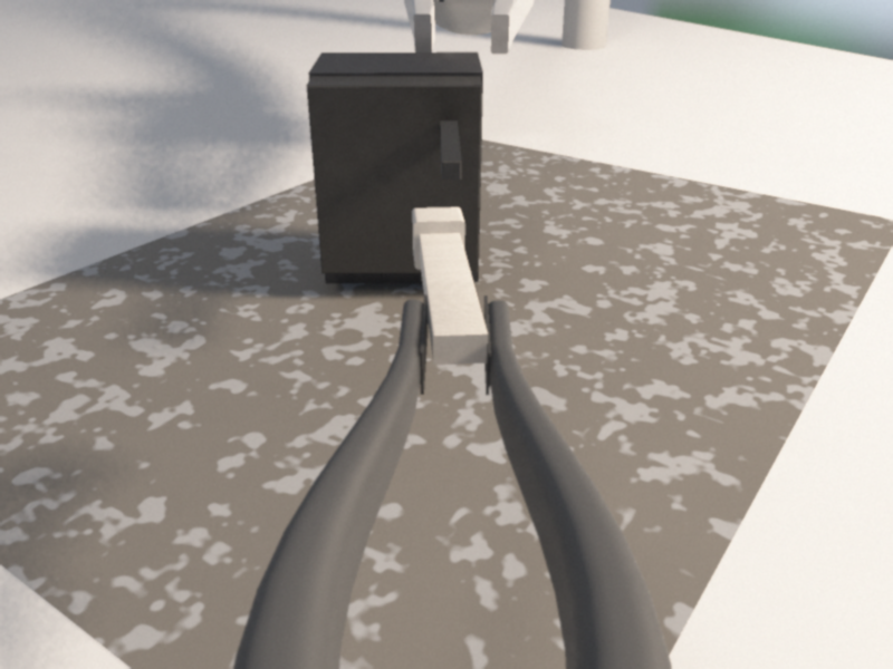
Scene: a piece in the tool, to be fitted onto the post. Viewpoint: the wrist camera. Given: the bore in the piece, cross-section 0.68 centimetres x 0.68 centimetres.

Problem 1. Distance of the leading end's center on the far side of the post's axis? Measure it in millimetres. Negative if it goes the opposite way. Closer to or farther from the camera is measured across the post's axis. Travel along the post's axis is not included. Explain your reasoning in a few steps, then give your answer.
Leading end at (436, 230), post at (451, 170)
Gap along the axis ≈ 62.8 mm
Pushed straight on, it lands at (435, 156)
Its miss has a component of 14.7 px closer to the camera
Scale that way ≈ 2.99 px/mm
Offset = 14.7 / 2.99 = 4.9 mm
So: -4.9
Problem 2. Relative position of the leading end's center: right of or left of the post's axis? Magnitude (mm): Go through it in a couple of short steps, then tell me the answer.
Leading end at (436, 230), post at (451, 170)
Gap along the axis ≈ 62.8 mm
Pushed straight on, it lands at (435, 156)
Its miss has a component of 15.6 px left
Scale that way ≈ 3.07 px/mm
Offset = 15.6 / 3.07 = 5.1 mm
So: Left, 5.1 mm
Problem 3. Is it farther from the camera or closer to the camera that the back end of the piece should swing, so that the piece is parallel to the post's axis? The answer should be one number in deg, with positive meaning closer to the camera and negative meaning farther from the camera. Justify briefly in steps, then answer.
If it were straight, the piece would be seen about 22° from end-on
It's seen about 19° from end-on
Its back end leans 22 - 19 = 3° closer to the camera, so its leading end points farther from the camera
So: -3
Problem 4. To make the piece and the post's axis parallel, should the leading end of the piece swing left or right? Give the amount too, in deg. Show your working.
Leading end at (436, 230)
50 mm back along its center line: (452, 311)
If it were straight, that would be at (438, 325)
The difference has a component of 15.3 px right
At about 5.0 px/mm, that's 15.3 / 5.0 = 3.1 mm
Its back end leans asin(3.1 / 50) = 4° that way, so its leading end points left
So: Right, 4°
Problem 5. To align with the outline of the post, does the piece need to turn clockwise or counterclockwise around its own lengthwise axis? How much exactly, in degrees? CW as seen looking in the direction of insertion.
0°
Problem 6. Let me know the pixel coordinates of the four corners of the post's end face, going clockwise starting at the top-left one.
(443, 162), (460, 162), (459, 178), (443, 178)
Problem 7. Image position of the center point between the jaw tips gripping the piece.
(455, 315)
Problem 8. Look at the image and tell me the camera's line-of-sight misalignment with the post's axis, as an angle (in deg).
18°
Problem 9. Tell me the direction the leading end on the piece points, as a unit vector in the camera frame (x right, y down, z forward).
[-0.08, -0.44, 0.90]
